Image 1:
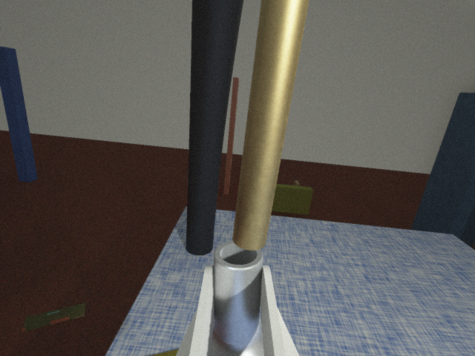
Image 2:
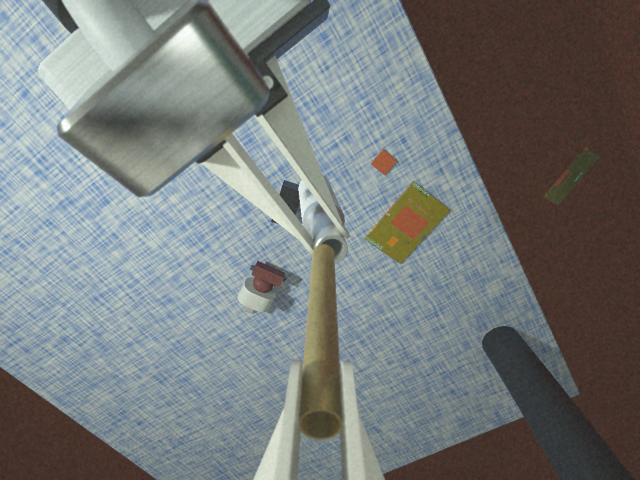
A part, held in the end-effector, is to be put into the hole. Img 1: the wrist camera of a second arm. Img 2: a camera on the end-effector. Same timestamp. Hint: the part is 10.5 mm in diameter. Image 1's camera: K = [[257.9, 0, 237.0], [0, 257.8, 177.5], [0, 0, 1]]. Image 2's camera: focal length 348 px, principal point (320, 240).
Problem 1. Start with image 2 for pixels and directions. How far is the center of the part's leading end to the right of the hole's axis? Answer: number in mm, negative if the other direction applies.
-4.4
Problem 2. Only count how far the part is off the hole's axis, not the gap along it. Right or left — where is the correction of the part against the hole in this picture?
Right
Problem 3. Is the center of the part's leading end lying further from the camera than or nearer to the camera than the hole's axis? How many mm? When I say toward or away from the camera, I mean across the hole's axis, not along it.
2.8 mm nearer
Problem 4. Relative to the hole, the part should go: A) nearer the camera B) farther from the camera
B
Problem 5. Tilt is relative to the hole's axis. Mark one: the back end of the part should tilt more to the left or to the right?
right
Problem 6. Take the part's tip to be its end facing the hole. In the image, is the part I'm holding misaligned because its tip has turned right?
Yes
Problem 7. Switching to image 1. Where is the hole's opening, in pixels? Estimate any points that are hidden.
(238, 253)
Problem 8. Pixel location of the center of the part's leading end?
(249, 239)
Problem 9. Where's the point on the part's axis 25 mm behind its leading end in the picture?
(260, 163)
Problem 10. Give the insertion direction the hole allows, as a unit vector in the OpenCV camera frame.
[-0.02, 0.95, 0.31]
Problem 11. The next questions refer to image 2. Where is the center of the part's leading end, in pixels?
(323, 254)
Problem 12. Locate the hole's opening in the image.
(331, 250)
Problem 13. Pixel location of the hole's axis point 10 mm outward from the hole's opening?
(334, 258)
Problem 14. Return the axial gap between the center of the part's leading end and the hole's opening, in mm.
7.8
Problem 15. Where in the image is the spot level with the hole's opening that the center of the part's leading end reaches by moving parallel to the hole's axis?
(321, 247)
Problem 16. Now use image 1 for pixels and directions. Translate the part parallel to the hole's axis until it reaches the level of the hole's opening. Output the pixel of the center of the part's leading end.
(248, 261)
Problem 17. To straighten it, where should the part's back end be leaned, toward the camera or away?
It should be leaned away from the camera.
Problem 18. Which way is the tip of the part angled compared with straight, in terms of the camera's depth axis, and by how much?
Away from the camera, 3°
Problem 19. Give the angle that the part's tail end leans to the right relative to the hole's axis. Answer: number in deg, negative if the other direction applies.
5
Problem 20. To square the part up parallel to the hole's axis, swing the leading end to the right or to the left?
right
